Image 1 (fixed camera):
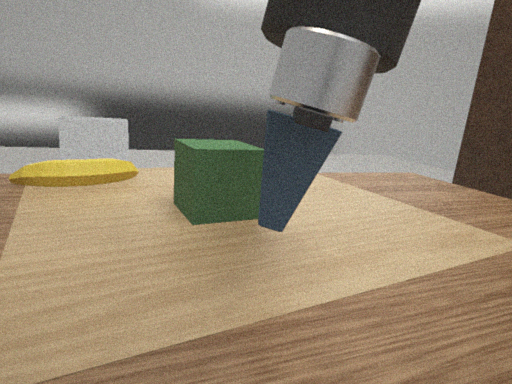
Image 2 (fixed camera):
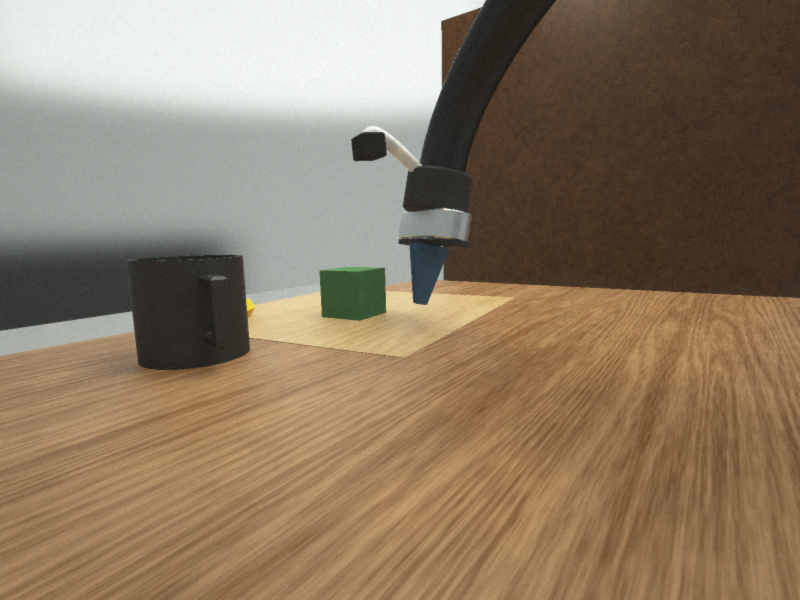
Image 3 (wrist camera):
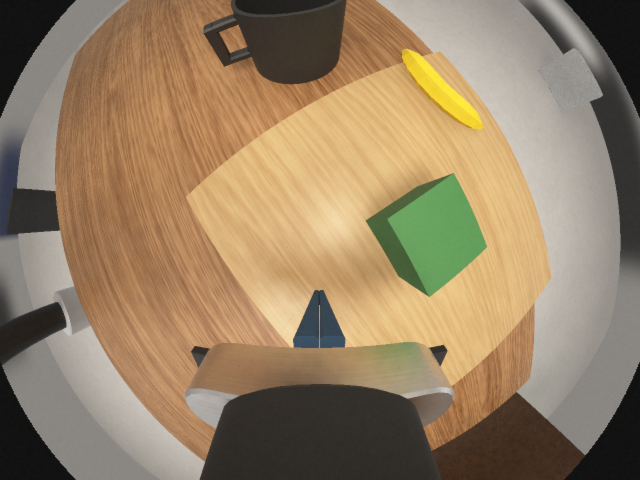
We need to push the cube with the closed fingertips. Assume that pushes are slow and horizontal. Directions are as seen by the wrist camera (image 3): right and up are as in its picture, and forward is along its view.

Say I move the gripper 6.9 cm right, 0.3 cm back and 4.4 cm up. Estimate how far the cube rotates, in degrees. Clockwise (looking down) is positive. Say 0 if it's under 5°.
0

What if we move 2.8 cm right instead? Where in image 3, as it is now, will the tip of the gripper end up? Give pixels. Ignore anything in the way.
[356, 297]
